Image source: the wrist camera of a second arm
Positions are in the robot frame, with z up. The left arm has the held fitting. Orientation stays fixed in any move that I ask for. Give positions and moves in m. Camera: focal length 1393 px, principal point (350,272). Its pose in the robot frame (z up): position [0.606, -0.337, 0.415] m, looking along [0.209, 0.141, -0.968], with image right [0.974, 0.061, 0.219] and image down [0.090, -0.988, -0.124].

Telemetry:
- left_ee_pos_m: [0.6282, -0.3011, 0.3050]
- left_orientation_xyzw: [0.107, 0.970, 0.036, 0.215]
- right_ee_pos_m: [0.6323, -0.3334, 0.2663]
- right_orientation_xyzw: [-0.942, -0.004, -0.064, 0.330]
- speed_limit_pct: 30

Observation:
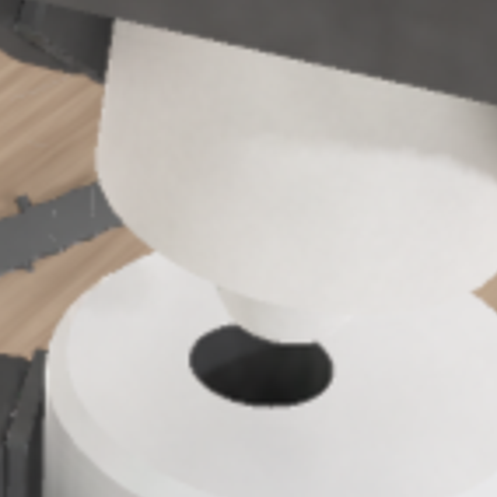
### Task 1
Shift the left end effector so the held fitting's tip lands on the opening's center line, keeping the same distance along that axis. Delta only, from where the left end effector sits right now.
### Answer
[-0.0009, 0.0017, -0.0021]
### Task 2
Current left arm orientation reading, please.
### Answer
[0.107, 0.970, 0.036, 0.215]
